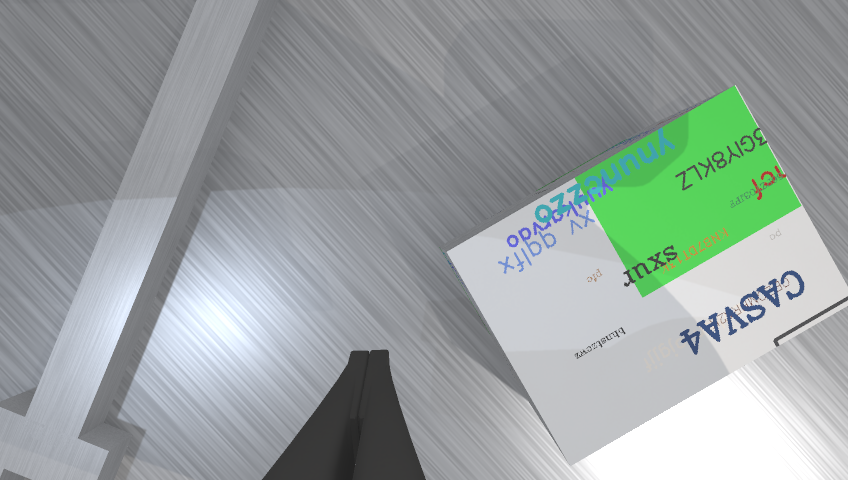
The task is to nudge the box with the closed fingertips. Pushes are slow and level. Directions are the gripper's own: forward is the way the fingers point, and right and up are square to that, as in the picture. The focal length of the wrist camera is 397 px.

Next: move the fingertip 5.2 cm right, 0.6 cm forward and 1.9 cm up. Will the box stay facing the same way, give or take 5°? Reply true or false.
true

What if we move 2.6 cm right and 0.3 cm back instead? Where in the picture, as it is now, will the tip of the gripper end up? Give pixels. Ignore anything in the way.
[450, 372]

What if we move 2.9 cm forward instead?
[379, 323]
